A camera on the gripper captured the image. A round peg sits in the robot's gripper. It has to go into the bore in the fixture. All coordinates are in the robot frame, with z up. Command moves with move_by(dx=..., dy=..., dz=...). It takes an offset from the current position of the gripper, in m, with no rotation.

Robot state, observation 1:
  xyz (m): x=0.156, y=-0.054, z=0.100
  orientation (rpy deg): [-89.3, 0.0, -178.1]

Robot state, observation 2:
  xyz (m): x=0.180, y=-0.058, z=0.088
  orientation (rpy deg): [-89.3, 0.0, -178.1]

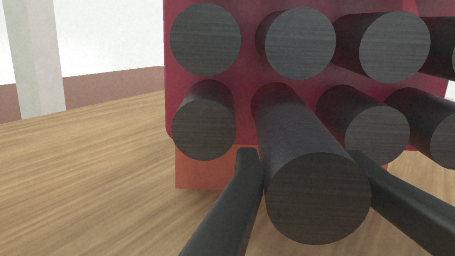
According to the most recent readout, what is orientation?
[-89.3, 0.0, -178.1]
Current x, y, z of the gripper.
x=0.180, y=-0.058, z=0.088
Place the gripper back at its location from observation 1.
move_by(dx=-0.024, dy=0.004, dz=0.012)
